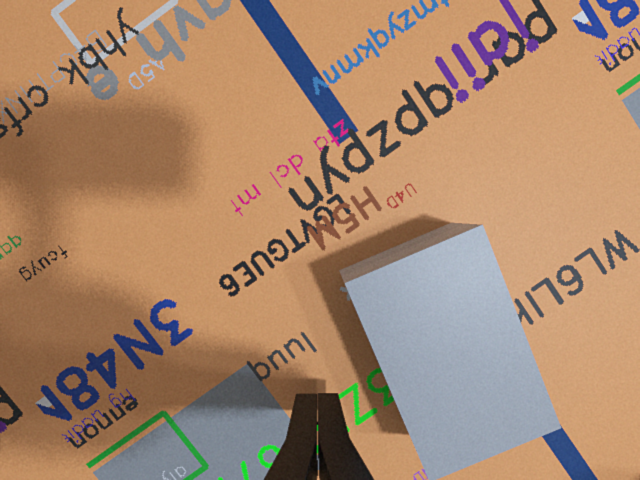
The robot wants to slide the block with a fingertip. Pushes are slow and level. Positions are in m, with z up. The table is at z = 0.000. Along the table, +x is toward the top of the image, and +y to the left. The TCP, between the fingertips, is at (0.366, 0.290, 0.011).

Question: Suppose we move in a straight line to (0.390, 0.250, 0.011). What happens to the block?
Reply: It slides along with almost no turn.

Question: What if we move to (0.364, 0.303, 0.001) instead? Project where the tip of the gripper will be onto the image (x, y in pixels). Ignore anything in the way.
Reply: (289, 401)

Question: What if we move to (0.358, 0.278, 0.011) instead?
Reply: (343, 427)

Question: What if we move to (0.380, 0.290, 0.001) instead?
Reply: (317, 369)
